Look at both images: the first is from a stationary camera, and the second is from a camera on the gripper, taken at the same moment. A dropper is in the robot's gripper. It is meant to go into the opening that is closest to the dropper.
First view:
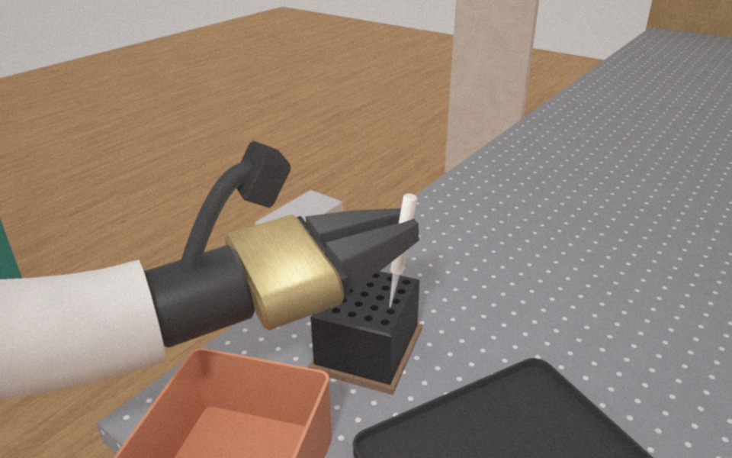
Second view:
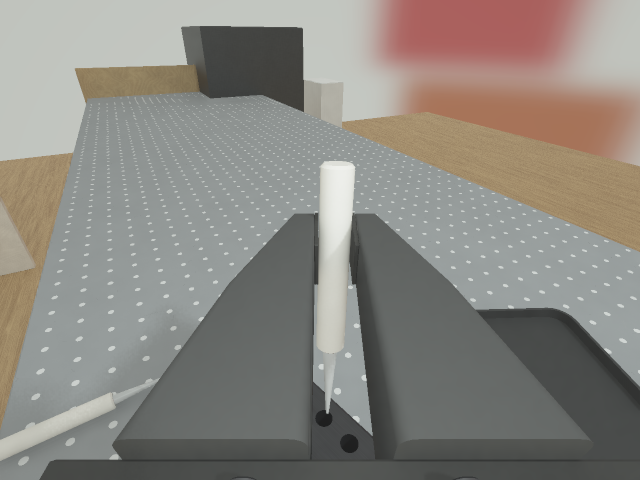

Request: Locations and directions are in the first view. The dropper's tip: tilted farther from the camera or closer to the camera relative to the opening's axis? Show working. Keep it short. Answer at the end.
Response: If it were straight, the dropper would be seen about 51° from end-on
It's seen about 55° from end-on
Its back end leans 55 - 51 = 4° farther from the camera, so its tip points closer to the camera
Answer: closer
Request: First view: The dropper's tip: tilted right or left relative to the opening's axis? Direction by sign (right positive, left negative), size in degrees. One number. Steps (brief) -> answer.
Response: Tip at (390, 306)
50 mm back along its center line: (398, 260)
If it were straight, that would be at (390, 262)
The difference has a component of 7.8 px right
At about 1.14 px/mm, that's 7.8 / 1.14 = 6.8 mm
Its back end leans asin(6.8 / 50) = 8° that way, so its tip points left
Answer: -8
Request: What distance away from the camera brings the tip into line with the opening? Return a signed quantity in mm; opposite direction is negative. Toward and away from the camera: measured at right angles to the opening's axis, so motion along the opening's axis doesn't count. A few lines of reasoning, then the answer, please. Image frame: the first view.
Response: The first view: tip at (390, 306), opening at (390, 311)
The second view: tip at (327, 412), opening at (323, 418)
Let g be the gap along the axis, d the offset away from the first view's camera, and s the offset to the right in the first view
s ≈ -0.7 mm
In the first view it looks 4.4 mm out along the axis: 0.77 g + 0.63 d = 4.4
In the second view it looks 1.5 mm across the axis (right is positive): -0.9 d + 0.44 s = 1.5
Solving: g = 7.4 mm, d = -2.0 mm
Answer: +2.0
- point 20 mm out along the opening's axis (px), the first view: (391, 294)
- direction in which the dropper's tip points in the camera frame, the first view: [-0.13, 0.87, 0.47]
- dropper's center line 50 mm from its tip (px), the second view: (331, 322)
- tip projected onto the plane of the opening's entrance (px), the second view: (326, 421)
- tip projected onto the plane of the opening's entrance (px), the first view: (390, 312)
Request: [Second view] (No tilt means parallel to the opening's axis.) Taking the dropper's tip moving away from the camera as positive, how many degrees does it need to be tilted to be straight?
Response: 9°
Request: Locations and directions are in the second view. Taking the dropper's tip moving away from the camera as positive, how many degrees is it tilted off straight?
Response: -9°
